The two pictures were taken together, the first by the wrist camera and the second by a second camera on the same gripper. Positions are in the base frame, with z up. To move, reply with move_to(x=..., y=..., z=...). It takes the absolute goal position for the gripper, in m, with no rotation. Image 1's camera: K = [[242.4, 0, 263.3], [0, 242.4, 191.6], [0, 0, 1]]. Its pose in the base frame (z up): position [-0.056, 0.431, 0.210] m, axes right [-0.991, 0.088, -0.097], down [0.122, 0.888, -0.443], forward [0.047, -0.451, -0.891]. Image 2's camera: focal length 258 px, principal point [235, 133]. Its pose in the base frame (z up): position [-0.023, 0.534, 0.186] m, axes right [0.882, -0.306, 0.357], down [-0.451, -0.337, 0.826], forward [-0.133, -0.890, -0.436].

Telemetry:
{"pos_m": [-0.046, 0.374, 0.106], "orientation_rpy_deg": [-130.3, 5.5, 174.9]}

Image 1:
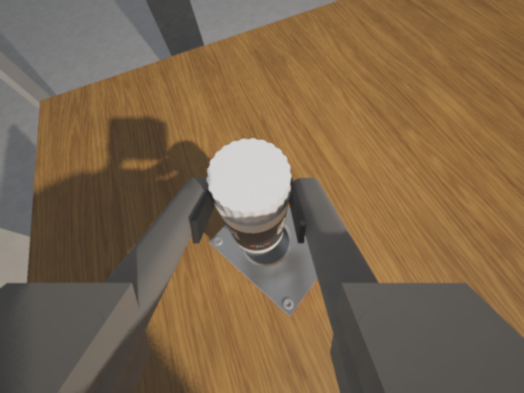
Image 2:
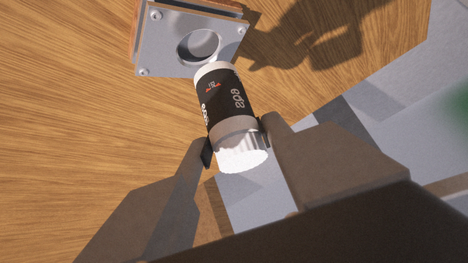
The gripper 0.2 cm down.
move_to(x=-0.046, y=0.374, z=0.104)

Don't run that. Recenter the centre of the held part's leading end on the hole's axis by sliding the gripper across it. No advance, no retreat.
move_to(x=-0.049, y=0.374, z=0.106)
